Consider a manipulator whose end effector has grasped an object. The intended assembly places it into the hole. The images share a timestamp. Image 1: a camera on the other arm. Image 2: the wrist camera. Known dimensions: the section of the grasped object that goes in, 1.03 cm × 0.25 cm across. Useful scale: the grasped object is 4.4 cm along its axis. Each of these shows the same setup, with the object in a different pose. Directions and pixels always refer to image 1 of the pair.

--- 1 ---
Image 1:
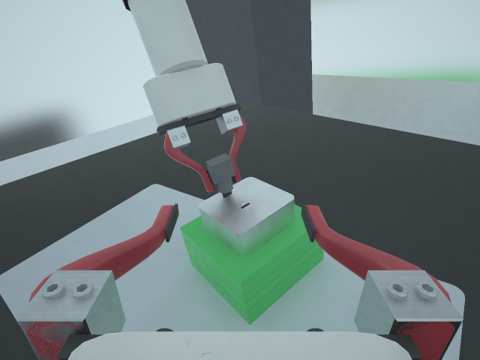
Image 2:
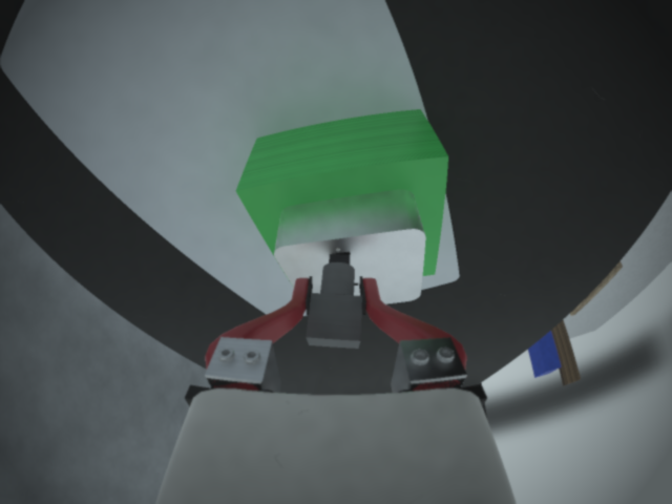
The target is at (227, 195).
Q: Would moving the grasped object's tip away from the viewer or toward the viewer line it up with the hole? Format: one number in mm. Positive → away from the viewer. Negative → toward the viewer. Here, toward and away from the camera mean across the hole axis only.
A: 0

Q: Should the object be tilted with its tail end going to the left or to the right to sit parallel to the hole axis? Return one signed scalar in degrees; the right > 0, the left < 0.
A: 2

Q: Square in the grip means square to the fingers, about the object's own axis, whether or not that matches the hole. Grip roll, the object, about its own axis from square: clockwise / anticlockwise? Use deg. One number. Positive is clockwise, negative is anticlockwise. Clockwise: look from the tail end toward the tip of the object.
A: 0

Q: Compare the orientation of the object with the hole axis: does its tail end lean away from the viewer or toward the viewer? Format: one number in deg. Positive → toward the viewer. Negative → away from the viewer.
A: 6

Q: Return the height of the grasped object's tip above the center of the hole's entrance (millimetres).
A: 1 mm

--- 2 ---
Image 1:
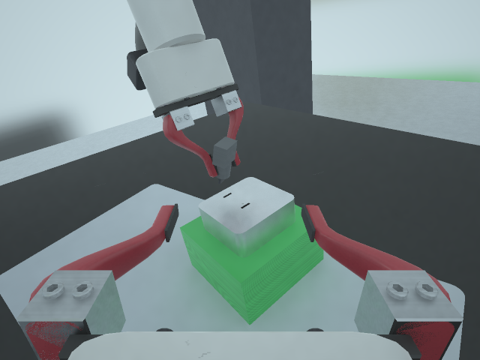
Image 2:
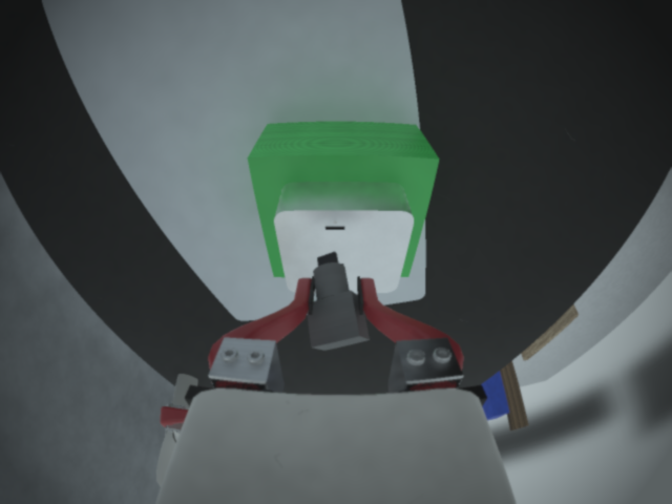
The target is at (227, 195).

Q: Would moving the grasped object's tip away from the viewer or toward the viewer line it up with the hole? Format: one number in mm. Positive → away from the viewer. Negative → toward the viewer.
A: 3

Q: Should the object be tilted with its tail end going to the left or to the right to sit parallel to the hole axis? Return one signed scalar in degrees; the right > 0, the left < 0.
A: -15

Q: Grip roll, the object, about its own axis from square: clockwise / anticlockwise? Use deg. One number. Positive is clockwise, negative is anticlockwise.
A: -24

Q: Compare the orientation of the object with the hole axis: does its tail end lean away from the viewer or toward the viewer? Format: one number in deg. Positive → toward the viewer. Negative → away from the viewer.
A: 9

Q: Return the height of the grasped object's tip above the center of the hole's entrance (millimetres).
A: 19 mm

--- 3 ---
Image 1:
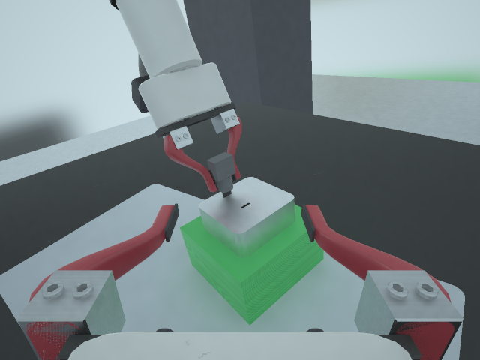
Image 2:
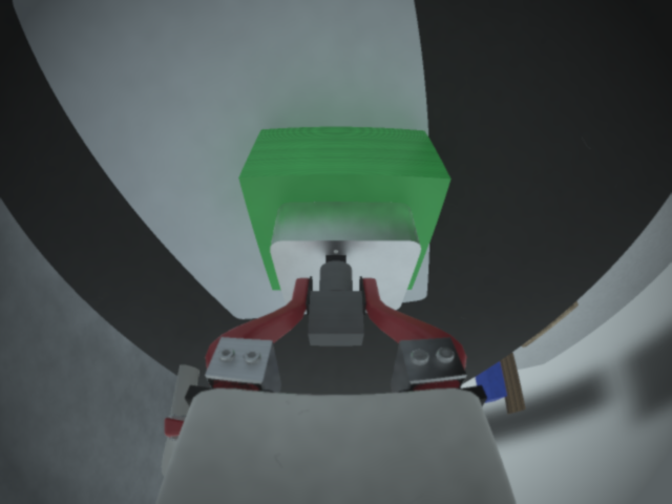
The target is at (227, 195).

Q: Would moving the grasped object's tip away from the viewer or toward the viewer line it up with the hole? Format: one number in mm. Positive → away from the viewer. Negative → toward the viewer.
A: 0

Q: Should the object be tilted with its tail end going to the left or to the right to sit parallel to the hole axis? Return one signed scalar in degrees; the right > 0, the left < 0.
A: 0

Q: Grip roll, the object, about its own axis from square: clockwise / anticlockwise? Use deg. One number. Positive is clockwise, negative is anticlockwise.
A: 0

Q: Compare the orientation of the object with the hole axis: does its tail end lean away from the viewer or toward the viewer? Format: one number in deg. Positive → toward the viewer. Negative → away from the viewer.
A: 0

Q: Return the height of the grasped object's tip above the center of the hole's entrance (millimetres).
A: 0 mm

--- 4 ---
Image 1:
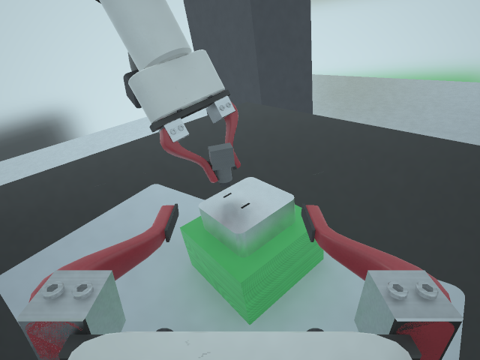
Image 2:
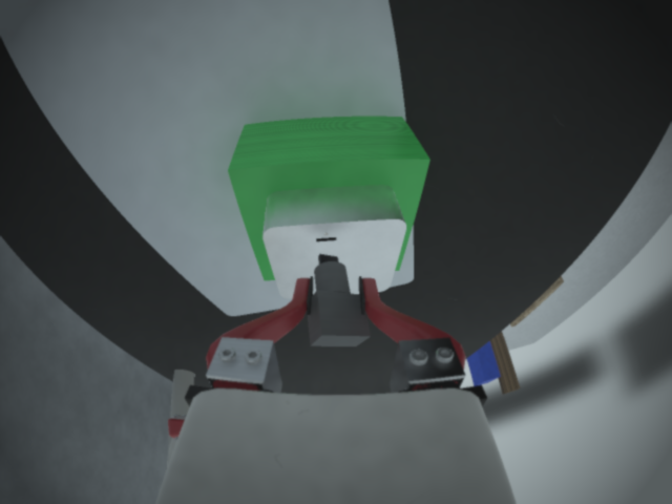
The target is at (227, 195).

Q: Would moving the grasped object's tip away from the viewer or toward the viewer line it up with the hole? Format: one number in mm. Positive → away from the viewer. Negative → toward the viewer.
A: 0

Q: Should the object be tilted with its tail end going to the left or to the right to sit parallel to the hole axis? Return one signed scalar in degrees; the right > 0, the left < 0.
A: -3

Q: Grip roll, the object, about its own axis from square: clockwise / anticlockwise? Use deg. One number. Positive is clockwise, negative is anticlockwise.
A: 25

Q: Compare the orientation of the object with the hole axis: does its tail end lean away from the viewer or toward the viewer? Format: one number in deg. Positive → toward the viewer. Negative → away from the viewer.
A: 1

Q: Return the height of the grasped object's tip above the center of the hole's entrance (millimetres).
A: 11 mm

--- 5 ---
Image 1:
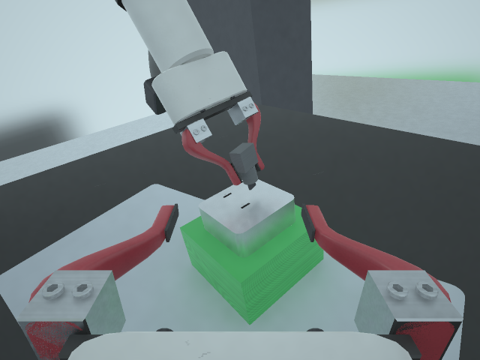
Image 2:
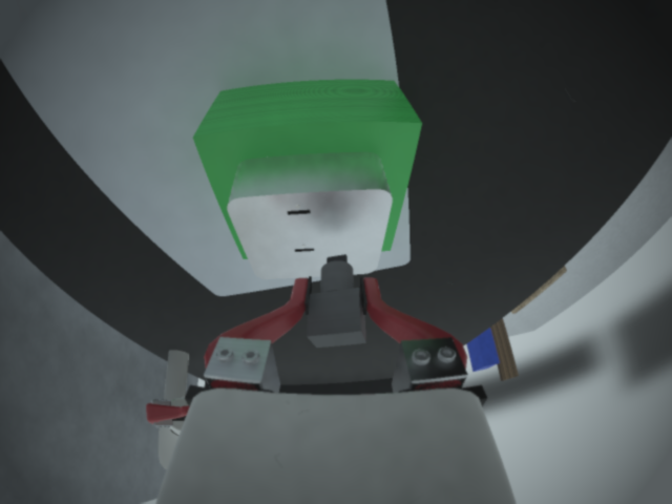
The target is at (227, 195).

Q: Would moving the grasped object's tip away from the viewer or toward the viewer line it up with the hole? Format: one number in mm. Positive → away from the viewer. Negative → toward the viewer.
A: 10

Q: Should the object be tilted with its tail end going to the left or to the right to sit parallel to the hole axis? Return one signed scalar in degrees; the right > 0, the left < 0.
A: 6

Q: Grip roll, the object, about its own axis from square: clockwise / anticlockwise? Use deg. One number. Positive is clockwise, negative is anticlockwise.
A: -14

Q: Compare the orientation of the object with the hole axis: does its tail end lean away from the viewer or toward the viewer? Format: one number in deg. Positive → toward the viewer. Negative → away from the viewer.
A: -2

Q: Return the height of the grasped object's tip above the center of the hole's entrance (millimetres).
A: 10 mm

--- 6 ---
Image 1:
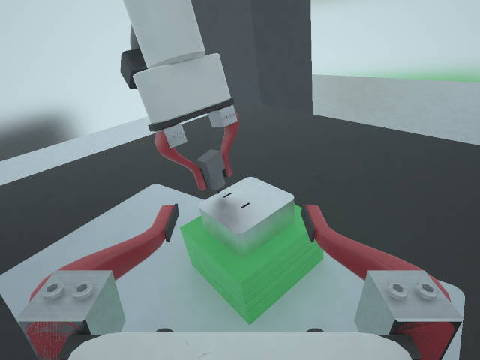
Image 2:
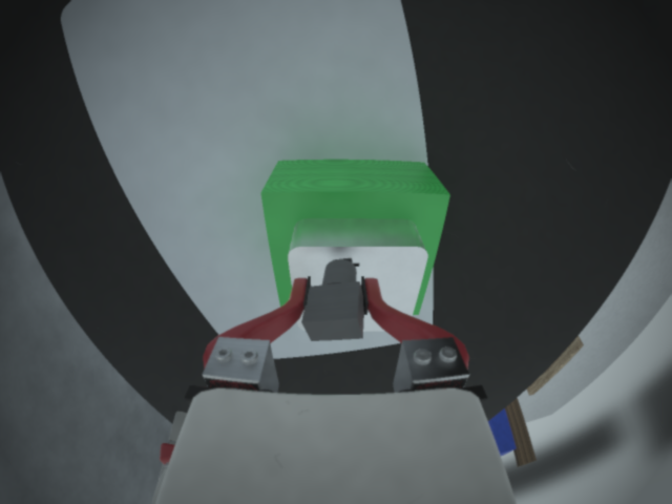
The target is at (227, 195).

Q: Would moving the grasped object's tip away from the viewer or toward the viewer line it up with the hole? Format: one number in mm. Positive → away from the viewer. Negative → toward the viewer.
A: -4

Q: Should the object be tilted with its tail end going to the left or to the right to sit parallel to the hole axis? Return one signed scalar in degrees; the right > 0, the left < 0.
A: 5

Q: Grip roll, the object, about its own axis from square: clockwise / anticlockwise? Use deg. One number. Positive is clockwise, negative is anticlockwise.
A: -13

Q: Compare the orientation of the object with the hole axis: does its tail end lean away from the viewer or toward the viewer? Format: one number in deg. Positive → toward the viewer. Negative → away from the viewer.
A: 3

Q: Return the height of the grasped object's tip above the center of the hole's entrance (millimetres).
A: 4 mm
